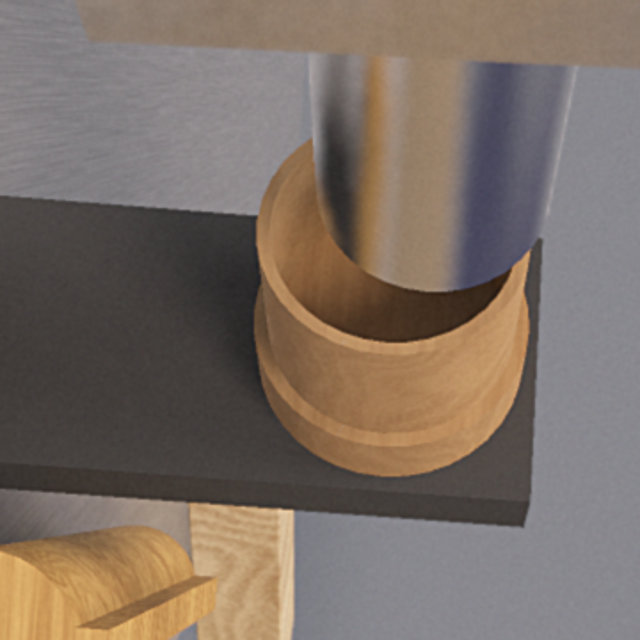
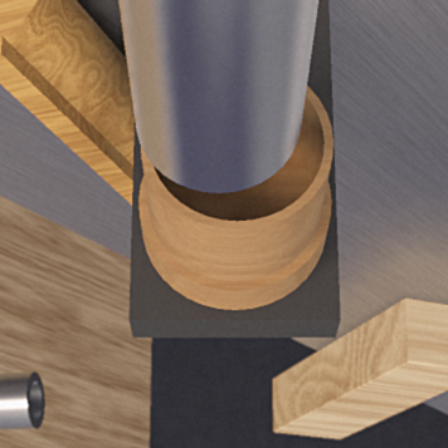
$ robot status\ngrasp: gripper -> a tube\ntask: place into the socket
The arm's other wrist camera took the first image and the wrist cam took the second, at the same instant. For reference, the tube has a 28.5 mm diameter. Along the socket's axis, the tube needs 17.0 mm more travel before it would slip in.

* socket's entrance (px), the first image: [394, 231]
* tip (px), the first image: [433, 187]
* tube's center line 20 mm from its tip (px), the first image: [440, 89]
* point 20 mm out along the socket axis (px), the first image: [397, 146]
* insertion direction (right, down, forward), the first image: [-0.05, 0.37, 0.93]
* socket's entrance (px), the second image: [236, 141]
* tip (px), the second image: [218, 118]
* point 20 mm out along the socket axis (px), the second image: [238, 84]
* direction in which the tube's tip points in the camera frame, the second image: [0.00, 0.33, 0.95]
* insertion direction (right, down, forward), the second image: [0.00, 0.33, 0.95]
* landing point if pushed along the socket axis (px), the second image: [218, 164]
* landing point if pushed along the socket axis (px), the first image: [429, 256]

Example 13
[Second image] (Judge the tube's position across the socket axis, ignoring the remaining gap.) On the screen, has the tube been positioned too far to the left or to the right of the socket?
It has been positioned too far to the left.

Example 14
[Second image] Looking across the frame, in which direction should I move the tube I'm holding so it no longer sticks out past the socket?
To the right.

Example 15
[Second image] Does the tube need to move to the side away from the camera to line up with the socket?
Yes

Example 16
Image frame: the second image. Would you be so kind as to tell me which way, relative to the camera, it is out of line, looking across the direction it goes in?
Toward the camera
